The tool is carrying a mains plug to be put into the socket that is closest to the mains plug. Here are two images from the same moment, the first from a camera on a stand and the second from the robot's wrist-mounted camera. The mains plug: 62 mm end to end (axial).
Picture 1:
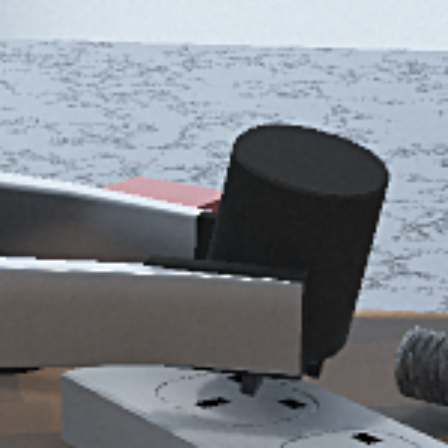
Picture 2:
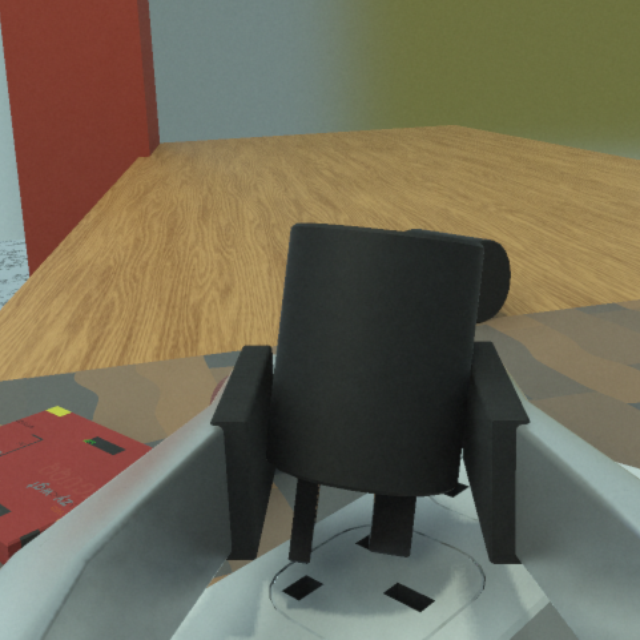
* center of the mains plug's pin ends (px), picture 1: x=258, y=375
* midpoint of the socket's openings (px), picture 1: x=236, y=397
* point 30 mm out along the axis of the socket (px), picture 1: x=238, y=284
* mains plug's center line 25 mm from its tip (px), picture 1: x=279, y=291
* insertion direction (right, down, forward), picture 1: [0.00, 0.97, 0.22]
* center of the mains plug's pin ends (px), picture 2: x=350, y=546
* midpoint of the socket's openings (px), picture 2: x=377, y=581
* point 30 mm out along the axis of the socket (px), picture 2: x=372, y=437
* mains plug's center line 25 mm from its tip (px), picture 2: x=365, y=421
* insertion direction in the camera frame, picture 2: [0.06, 0.98, 0.20]
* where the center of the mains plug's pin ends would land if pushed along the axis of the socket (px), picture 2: x=351, y=568
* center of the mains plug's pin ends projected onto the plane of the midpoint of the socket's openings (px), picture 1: x=257, y=393

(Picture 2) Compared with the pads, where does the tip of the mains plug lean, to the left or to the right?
left

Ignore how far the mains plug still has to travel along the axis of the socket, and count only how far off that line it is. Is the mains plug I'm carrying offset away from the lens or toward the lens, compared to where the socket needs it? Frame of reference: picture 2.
It's offset away from the lens.

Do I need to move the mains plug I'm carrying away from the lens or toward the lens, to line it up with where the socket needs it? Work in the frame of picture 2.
I need to move it toward the lens.

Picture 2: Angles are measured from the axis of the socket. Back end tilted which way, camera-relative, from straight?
Away from the camera.

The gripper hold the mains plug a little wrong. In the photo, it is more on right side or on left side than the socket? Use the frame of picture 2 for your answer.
Left side

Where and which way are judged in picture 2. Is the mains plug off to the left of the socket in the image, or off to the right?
It's off to the left.

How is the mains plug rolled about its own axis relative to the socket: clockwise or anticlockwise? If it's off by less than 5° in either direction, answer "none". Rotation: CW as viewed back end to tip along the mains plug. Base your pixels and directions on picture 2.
anticlockwise

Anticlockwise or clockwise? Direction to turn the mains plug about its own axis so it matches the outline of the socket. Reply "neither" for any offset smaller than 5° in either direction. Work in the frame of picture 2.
clockwise
